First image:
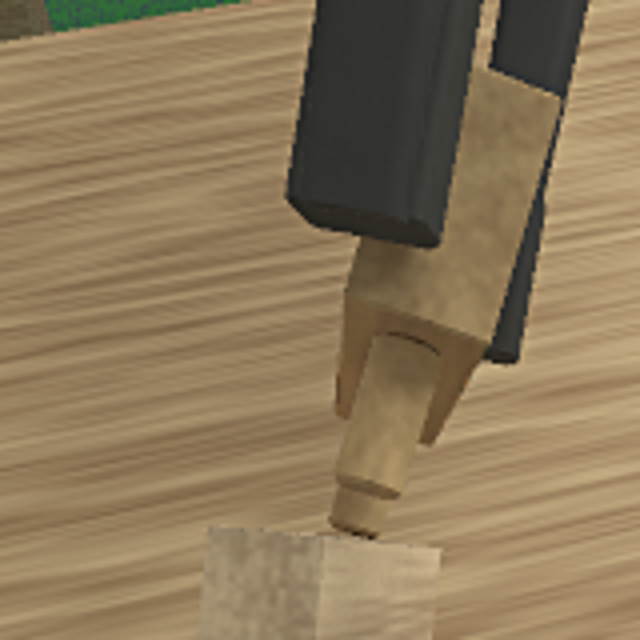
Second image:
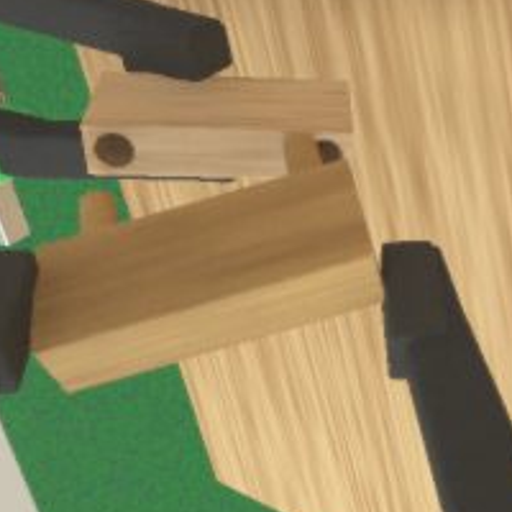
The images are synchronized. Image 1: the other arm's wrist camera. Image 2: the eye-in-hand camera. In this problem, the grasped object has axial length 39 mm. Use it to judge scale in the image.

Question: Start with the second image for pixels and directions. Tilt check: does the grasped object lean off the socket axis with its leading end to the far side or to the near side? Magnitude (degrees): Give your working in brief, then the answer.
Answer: If it were straight, the grasped object would be seen about 34° from end-on
It's seen about 42° from end-on
Its tail end leans 42 - 34 = 8° to the far side, so its leading end points to the near side
So: 8 deg to the near side
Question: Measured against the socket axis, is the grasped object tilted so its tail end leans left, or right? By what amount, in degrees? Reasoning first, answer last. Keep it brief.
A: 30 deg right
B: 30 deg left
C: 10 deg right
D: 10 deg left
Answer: Leading end at x=199, y=171
30 mm back along its center line: x=211, y=285
If it were straight, that would be at x=183, y=267
The difference has a component of 30.6 px right
At about 5.84 px/mm, that's 30.6 / 5.84 = 5.2 mm
Its tail end leans asin(5.2 / 30) = 10° that way, so its leading end points left
So: C
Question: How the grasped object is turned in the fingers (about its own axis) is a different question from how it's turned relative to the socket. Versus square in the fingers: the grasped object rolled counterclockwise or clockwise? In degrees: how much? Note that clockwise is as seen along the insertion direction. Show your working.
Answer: Across its leading end, its midline runs from x=83, y=204 to x=314, y=138
Square in the fingers, that would run from x=73, y=185 to x=317, y=158
So it's rolled about 13° counterclockwise
So: 13 deg counterclockwise
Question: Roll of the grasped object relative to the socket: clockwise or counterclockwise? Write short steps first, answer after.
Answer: Across its leading end, its midline runs from x=83, y=204 to x=314, y=138
Matched to the socket, that would run from x=72, y=180 to x=317, y=163
So it's rolled about 16° counterclockwise
So: counterclockwise
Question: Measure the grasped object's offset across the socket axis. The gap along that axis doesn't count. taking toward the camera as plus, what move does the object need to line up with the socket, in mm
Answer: +3.2 mm
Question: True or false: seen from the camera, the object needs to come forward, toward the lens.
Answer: True
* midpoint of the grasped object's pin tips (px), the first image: x=358, y=514
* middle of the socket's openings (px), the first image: x=344, y=538
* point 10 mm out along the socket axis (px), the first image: x=352, y=451
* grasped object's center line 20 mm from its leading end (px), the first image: x=409, y=345
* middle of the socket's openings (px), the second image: x=220, y=153
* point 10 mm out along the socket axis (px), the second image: x=217, y=181
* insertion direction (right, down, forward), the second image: [-0.08, -0.63, 0.77]
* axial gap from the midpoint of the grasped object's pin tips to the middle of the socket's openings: 2.9 mm
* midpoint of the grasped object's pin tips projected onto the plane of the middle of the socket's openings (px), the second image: x=200, y=163
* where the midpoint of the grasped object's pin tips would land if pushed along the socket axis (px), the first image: x=356, y=540
